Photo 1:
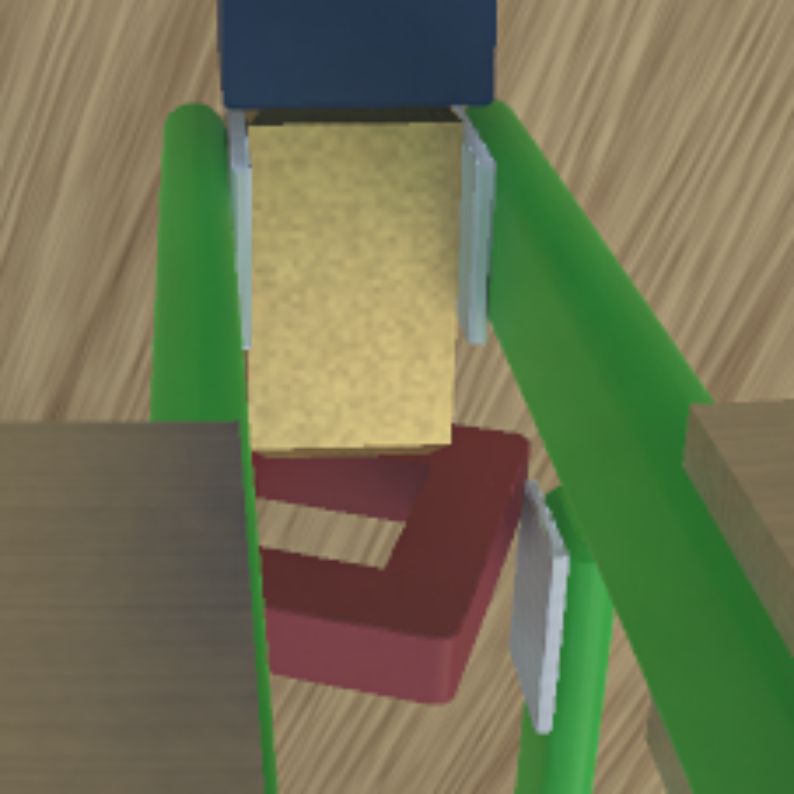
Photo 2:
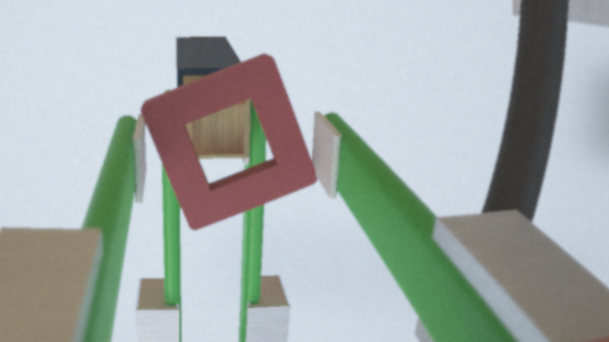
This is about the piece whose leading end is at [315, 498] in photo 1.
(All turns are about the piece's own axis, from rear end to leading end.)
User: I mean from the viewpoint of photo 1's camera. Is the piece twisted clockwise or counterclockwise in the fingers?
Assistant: Clockwise
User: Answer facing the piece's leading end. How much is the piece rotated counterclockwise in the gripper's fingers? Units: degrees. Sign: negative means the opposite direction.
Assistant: -21
